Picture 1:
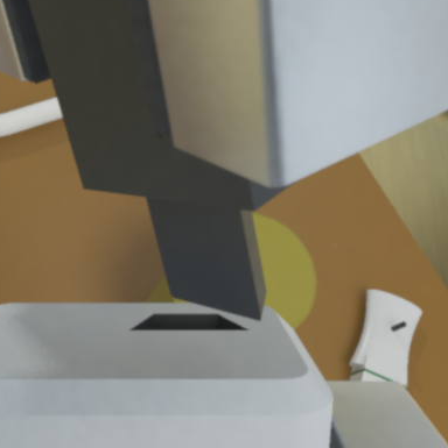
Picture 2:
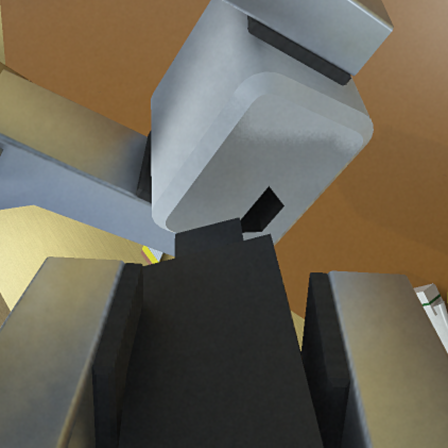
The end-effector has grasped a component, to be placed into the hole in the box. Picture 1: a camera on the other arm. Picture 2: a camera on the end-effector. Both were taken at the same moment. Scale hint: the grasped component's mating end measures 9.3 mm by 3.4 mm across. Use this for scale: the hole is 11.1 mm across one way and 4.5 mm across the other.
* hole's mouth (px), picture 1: (187, 321)
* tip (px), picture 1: (226, 299)
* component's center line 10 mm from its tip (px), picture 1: (202, 186)
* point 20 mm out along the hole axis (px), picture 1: (192, 105)
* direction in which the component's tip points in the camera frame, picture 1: [0.24, 0.88, 0.42]
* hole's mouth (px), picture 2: (260, 214)
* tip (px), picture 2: (210, 235)
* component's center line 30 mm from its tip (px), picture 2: (223, 397)
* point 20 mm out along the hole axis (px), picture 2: (283, 331)
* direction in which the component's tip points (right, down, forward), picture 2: [-0.07, -0.38, 0.92]
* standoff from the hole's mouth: 4.9 mm
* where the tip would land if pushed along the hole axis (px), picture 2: (207, 209)
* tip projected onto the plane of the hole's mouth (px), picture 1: (224, 355)
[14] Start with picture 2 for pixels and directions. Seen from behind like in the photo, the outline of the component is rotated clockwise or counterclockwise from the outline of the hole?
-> clockwise
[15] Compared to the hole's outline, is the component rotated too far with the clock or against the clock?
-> with
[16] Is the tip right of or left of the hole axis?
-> left
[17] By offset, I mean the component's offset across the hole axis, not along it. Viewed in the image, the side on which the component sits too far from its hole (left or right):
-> Left
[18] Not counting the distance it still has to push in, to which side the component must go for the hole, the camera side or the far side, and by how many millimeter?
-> To the far side, 2.8 mm.
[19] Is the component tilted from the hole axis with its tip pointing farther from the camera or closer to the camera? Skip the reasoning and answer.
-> farther
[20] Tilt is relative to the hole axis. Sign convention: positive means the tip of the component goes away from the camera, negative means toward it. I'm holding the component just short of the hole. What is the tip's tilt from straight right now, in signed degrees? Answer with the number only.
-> 17
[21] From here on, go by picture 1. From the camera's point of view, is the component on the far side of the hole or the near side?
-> The near side
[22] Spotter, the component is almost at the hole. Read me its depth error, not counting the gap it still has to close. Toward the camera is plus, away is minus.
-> +7.4 mm
